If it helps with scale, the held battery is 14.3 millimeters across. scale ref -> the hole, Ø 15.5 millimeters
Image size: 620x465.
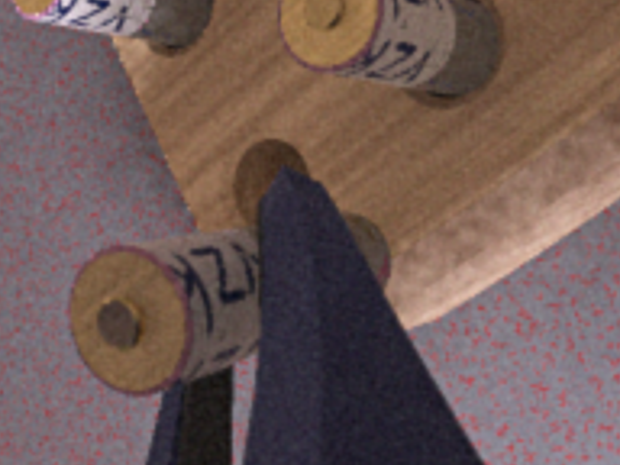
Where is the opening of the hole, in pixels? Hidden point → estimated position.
[264, 186]
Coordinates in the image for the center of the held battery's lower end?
[344, 261]
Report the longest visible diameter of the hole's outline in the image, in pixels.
96 px
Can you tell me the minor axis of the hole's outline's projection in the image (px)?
77 px
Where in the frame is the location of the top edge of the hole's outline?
[261, 138]
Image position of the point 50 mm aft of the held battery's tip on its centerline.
[125, 322]
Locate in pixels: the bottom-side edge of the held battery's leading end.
[348, 311]
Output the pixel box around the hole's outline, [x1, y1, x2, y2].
[227, 138, 304, 234]
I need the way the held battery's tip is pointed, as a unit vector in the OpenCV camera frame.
[0.49, 0.13, 0.86]
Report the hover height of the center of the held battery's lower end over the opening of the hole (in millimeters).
8.1 mm
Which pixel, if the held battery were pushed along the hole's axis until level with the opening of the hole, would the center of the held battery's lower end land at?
[373, 257]
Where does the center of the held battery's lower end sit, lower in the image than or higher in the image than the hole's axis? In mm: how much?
Lower, 12.1 mm
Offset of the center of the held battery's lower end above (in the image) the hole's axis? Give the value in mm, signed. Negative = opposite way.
-12.1
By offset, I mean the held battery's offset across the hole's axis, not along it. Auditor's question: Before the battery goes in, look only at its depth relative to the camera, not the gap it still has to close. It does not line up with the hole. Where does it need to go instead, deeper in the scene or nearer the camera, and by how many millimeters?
Deeper in the scene, 18.8 mm
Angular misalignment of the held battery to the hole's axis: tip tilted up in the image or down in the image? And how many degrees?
Up, 3°
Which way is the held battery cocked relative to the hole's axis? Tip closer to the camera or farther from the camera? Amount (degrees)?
Farther, 8°
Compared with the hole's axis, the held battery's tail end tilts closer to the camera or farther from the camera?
Closer
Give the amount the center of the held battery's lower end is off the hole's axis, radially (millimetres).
22.3 mm
